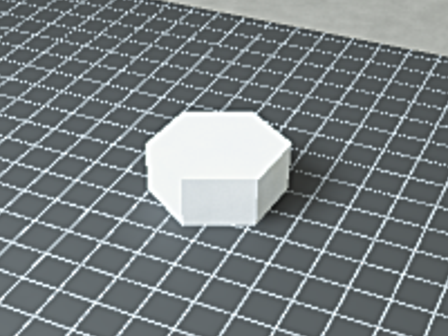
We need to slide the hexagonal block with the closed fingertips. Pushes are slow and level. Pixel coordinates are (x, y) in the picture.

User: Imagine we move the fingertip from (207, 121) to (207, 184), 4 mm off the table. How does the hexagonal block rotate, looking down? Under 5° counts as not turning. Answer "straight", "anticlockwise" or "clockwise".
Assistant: anticlockwise
